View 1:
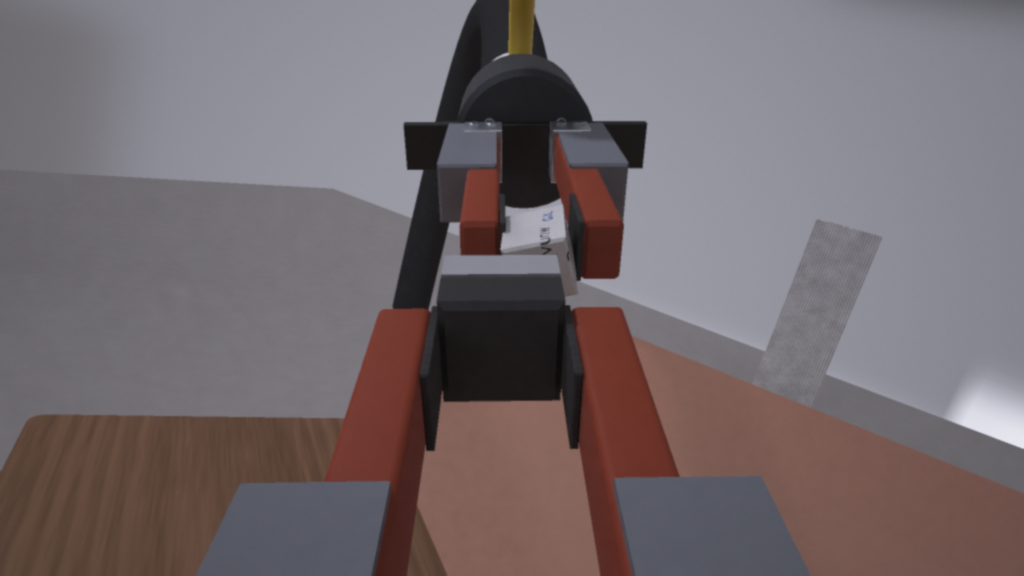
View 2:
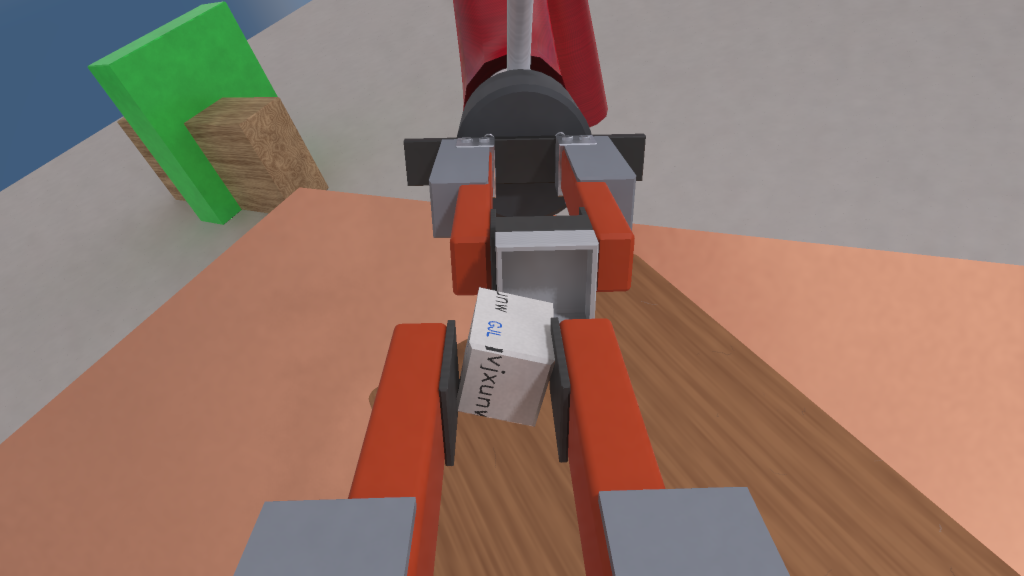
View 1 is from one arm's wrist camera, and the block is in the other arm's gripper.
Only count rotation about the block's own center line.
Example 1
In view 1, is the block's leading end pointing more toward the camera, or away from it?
Toward

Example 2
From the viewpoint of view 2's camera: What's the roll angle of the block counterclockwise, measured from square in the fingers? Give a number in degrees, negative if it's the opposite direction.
-14
